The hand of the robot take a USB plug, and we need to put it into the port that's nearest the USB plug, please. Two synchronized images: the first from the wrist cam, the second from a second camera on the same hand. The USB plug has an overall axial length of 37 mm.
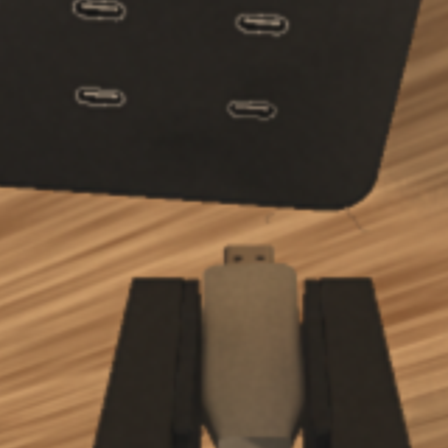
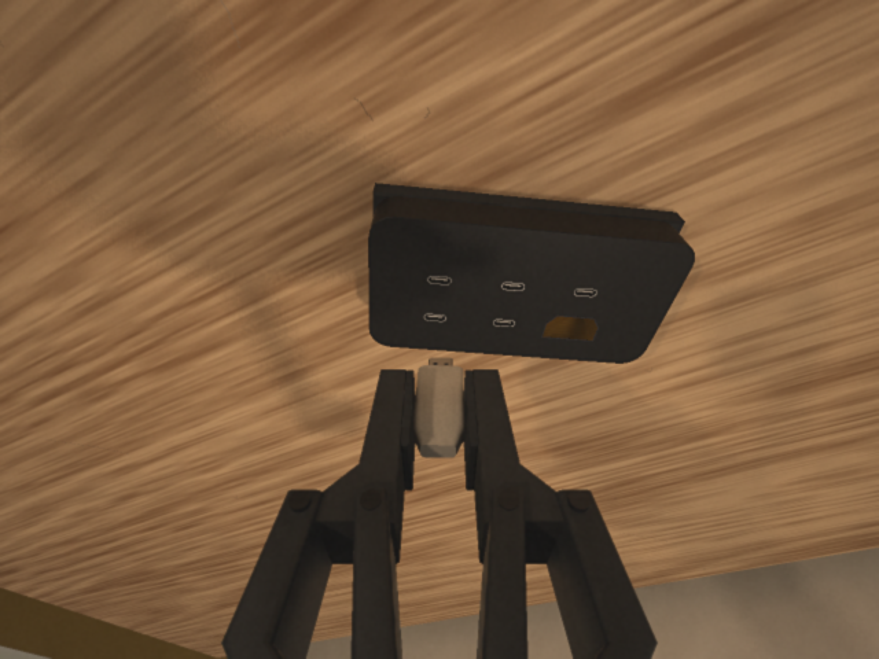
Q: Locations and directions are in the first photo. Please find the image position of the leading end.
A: (248, 248)
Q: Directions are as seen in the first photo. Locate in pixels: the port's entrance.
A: (251, 109)
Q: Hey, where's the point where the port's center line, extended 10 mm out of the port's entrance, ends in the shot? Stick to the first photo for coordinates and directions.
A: (251, 138)
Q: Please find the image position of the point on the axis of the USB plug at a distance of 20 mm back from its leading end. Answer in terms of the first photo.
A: (251, 347)
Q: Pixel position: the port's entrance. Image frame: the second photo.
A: (439, 280)
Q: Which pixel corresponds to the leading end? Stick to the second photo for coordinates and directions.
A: (441, 359)
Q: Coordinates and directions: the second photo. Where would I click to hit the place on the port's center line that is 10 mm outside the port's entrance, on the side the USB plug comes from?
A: (439, 294)
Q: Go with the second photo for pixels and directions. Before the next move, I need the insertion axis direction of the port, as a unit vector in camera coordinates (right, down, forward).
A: [0.00, -0.65, 0.76]
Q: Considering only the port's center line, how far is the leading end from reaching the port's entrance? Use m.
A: 0.044 m
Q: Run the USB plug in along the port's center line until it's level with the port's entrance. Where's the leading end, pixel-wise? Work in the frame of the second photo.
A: (440, 285)
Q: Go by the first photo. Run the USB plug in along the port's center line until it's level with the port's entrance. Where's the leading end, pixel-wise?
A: (249, 98)
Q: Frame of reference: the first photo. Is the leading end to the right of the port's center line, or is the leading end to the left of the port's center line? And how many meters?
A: Left, 0.001 m
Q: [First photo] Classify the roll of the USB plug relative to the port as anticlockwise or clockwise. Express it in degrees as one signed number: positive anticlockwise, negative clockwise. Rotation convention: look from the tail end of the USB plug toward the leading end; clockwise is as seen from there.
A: 6
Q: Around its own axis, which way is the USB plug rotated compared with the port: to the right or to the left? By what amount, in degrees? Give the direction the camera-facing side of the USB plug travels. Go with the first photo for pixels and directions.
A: Left, 6°
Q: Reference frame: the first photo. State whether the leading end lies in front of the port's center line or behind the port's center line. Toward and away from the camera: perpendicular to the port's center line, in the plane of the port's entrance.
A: In front
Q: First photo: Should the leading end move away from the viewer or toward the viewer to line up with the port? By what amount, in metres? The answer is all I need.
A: Away, 0.003 m
